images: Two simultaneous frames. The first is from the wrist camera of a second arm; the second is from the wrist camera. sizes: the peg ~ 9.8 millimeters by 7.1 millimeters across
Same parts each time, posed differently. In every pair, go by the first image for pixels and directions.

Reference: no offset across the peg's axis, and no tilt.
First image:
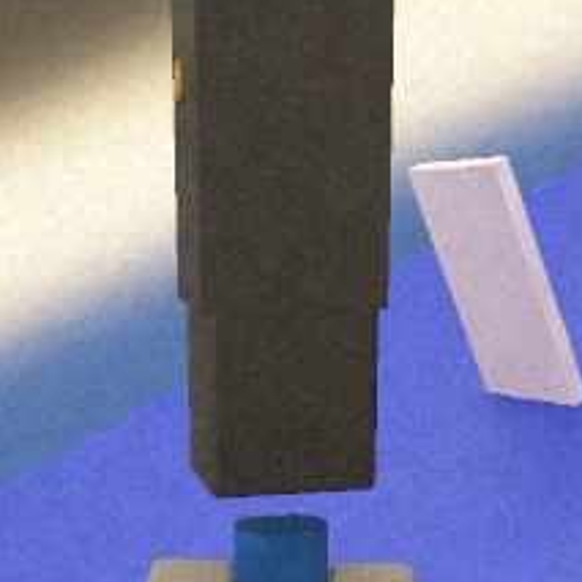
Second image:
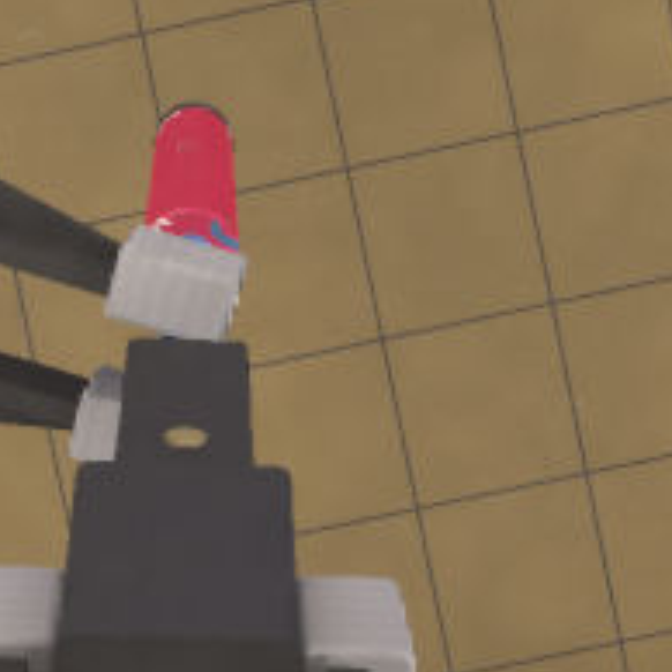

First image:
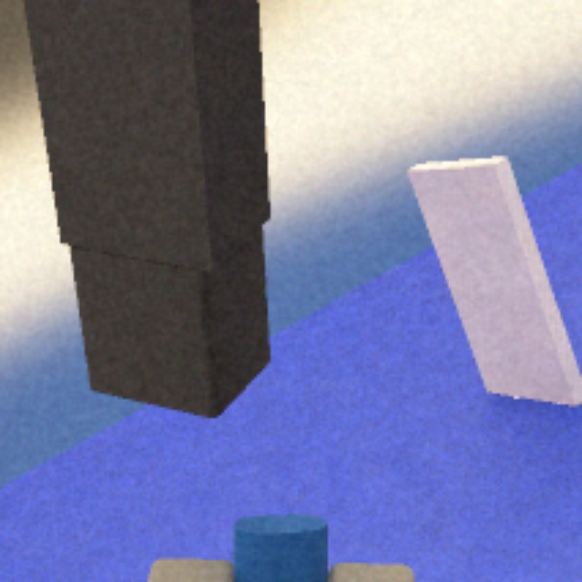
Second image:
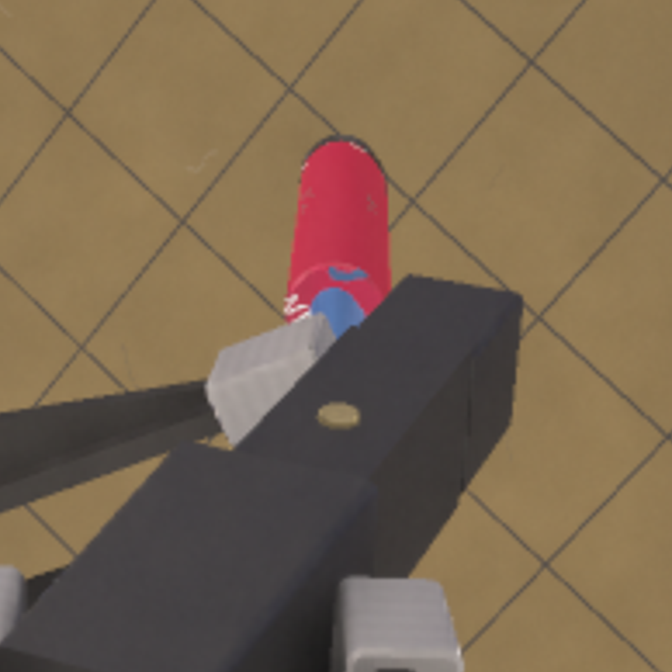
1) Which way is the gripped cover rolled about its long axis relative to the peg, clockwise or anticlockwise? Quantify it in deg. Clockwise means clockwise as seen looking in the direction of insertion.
clockwise, 40°

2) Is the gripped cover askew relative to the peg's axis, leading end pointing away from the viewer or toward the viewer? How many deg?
away, 21°

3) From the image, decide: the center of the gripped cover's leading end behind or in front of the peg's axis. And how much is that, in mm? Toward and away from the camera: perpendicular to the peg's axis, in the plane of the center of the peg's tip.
behind, 20 mm

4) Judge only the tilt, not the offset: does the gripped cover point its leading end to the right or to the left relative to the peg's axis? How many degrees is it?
right, 3°

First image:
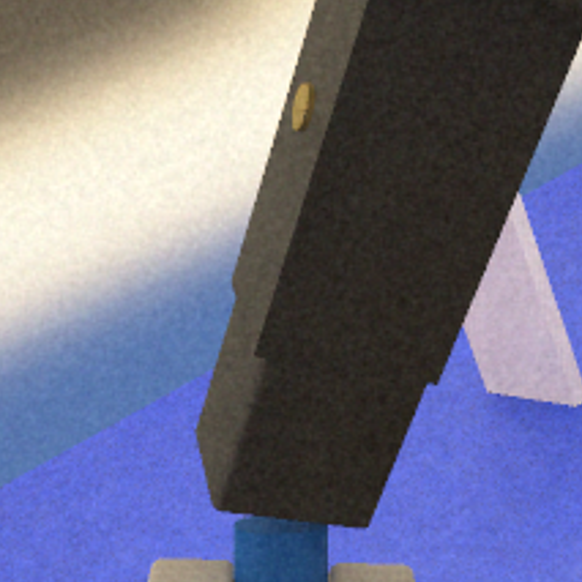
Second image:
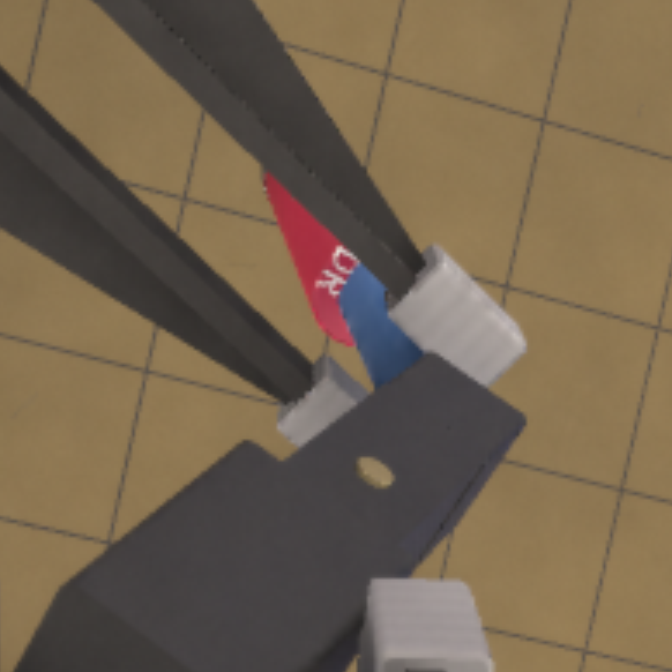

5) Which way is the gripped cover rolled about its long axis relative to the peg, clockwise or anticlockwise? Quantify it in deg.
anticlockwise, 1°

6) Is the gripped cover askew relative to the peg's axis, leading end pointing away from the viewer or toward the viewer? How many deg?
away, 21°

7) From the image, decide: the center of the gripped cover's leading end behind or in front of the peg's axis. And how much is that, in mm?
0 mm

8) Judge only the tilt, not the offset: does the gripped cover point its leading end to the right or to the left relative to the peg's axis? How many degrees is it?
left, 16°
